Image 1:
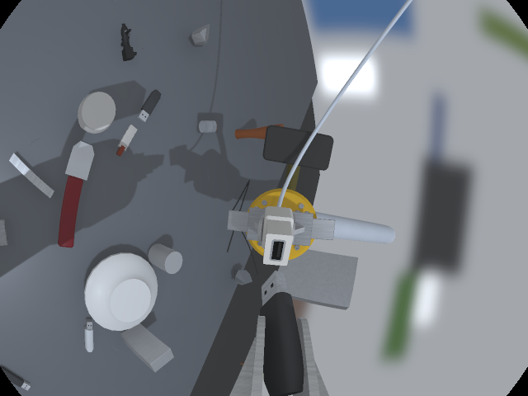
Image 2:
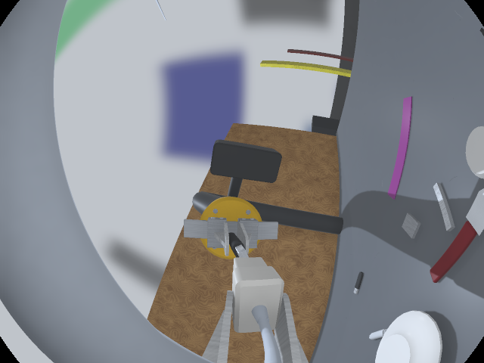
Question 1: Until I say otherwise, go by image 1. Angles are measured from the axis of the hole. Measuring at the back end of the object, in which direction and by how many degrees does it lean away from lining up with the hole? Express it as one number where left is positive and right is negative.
-6°
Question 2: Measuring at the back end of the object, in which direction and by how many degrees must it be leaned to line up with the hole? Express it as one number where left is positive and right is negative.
+6°
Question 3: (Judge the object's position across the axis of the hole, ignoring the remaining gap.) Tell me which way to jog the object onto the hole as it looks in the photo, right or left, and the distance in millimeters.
Right, 2.3 millimeters
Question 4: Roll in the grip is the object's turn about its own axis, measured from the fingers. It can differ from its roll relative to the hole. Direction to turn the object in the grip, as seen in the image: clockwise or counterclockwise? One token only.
counterclockwise
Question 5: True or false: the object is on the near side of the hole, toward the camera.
True
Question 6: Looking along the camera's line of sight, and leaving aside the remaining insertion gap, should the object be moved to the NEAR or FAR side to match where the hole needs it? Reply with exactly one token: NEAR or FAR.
FAR
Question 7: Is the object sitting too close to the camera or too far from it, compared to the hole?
Too close
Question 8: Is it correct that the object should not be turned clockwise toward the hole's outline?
Yes
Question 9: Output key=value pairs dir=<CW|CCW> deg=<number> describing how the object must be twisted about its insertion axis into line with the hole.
dir=CCW deg=24
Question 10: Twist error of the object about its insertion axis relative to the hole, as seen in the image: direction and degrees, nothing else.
clockwise 24°
